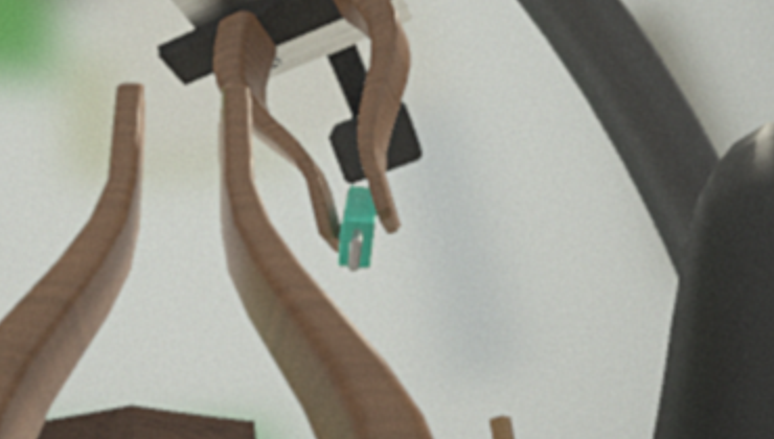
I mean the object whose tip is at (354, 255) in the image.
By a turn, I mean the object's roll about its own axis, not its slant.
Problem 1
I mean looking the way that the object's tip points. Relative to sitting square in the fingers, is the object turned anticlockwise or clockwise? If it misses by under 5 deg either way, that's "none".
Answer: anticlockwise
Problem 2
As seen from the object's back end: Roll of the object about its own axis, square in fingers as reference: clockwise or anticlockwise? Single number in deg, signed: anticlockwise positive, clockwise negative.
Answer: 27
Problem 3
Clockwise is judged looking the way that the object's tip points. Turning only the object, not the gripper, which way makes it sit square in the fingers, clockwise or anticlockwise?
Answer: clockwise
